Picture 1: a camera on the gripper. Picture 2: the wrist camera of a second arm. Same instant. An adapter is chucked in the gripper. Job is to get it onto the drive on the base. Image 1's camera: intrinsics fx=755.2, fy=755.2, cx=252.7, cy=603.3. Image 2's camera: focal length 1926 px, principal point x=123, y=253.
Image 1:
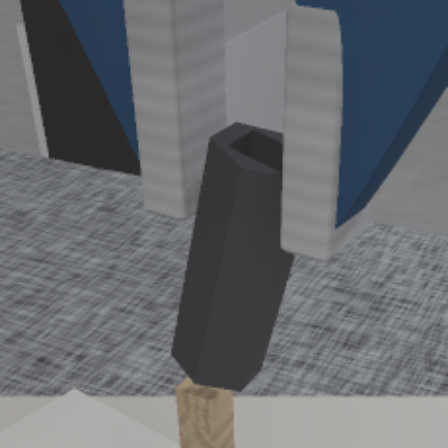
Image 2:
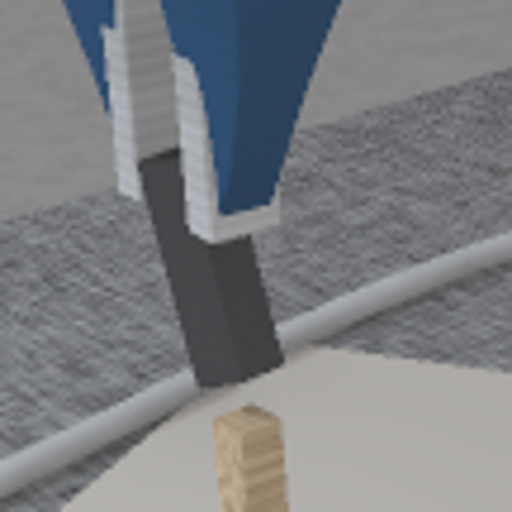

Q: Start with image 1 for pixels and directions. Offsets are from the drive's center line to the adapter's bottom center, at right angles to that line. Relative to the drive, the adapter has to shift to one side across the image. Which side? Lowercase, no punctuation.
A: left

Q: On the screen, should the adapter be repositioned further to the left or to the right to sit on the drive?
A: It should be repositioned further to the left.

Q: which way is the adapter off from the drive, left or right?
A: right

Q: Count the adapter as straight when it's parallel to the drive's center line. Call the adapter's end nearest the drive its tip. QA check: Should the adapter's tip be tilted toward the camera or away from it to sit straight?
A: The tip should be tilted 4° toward the camera.

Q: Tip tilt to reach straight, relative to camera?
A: 4° toward the camera.

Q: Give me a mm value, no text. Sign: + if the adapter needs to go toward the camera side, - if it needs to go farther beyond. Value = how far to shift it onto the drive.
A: -2.9

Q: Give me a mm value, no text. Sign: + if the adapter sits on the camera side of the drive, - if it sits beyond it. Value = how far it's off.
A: 2.9

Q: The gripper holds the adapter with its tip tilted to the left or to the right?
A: The tip is tilted to the left.

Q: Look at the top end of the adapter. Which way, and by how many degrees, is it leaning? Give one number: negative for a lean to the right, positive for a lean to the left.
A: -13°

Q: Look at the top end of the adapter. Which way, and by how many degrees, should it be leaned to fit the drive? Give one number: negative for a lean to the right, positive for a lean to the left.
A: +13°
